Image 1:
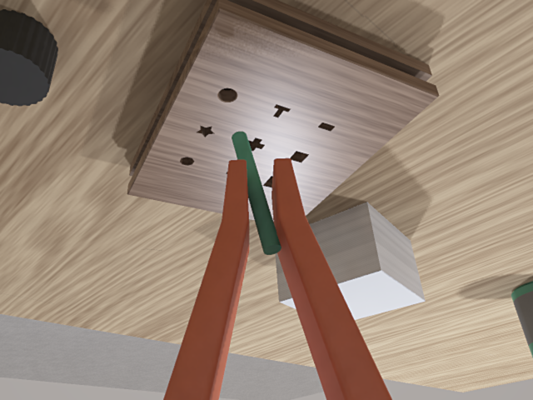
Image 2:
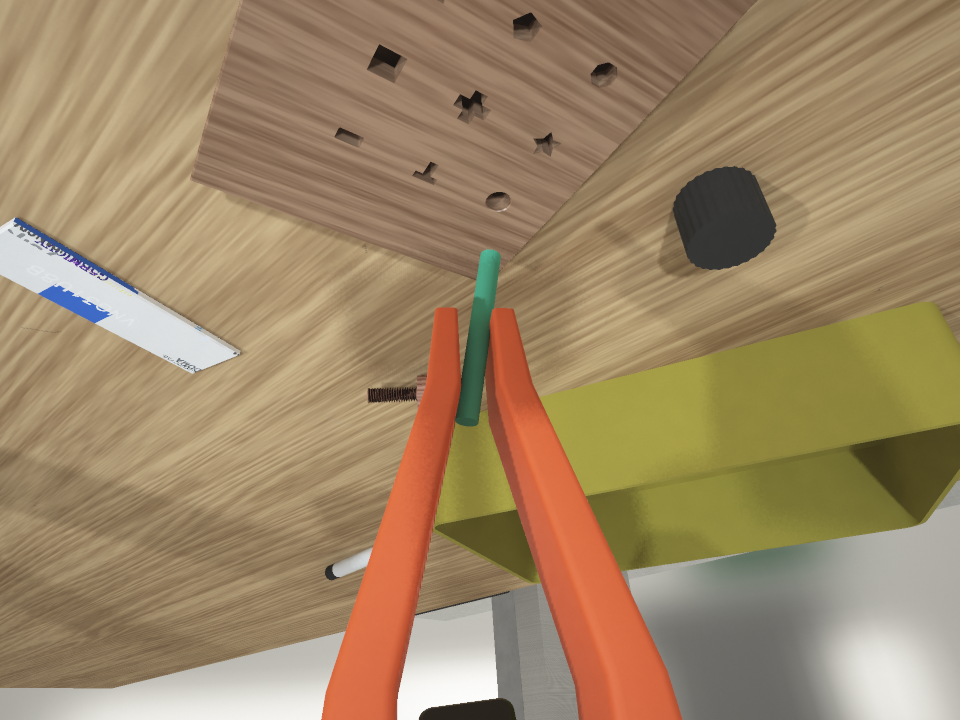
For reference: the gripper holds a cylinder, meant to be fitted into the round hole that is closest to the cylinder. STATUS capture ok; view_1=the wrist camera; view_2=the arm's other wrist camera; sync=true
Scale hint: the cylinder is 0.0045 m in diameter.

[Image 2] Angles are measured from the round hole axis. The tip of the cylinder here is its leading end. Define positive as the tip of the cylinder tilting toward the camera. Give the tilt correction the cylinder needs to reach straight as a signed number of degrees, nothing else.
-3
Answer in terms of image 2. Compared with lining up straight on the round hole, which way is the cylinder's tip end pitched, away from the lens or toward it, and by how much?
Toward the lens, 3°
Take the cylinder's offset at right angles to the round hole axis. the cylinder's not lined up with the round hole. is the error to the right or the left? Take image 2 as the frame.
to the left
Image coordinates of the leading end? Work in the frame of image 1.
[239, 136]
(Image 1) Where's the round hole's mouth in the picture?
[227, 95]
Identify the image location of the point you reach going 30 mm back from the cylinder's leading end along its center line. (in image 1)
[263, 219]
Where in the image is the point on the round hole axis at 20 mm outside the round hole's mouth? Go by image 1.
[228, 146]
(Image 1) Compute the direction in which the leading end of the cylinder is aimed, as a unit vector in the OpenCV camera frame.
[-0.24, -0.78, 0.58]
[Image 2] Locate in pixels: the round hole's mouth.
[498, 202]
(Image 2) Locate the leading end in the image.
[490, 255]
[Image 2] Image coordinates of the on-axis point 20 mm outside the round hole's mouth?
[505, 268]
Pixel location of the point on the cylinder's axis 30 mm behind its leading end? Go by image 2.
[472, 379]
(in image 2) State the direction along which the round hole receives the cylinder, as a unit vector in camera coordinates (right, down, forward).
[-0.06, -0.85, 0.53]
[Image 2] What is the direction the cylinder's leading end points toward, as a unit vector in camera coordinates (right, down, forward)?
[0.12, -0.88, 0.46]
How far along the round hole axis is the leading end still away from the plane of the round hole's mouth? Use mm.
16.5 mm
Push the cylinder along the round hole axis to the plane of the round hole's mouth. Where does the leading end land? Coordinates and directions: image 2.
[485, 202]
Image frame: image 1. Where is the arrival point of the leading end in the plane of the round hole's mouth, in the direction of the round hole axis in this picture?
[237, 94]
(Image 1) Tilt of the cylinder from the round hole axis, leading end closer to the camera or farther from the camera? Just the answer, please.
farther
